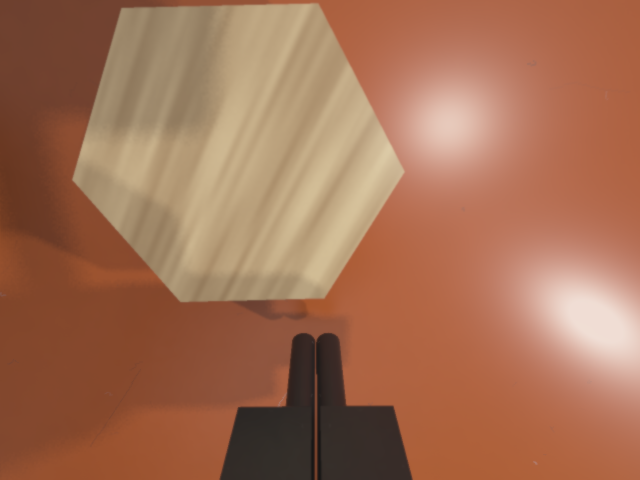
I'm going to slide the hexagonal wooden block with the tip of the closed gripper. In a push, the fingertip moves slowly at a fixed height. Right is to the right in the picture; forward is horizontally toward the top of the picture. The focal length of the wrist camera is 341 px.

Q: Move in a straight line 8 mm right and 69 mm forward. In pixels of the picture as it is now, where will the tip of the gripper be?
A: (343, 146)

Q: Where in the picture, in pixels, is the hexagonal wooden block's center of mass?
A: (254, 161)

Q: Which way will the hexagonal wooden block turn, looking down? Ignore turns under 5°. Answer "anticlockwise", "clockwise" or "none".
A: anticlockwise

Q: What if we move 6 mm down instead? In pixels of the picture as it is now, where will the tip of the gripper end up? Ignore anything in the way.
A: (315, 331)
